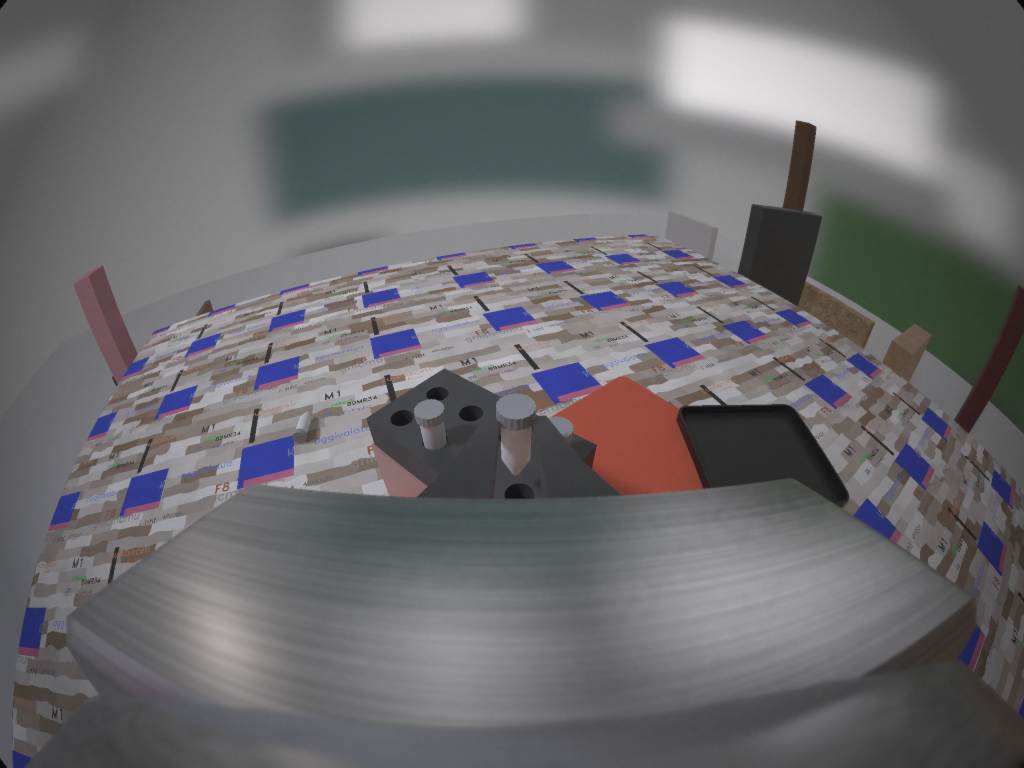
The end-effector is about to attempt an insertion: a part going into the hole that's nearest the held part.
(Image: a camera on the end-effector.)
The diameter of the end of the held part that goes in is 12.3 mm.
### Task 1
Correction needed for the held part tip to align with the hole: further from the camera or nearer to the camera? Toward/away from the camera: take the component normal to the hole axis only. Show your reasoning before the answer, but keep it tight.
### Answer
Leading end at [515, 472], hole at [519, 494]
Gap along the axis ≈ 12.0 mm
Pushed straight in, it lands at [515, 489]
Its miss has a component of 5.4 px further from the camera
Scale that way ≈ 1.69 px/mm
Offset = 5.4 / 1.69 = 3.2 mm
So: nearer
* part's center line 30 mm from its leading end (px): [516, 423]
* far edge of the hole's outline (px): [519, 483]
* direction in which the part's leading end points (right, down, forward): [0.00, 0.80, 0.60]
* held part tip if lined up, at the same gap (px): [519, 478]
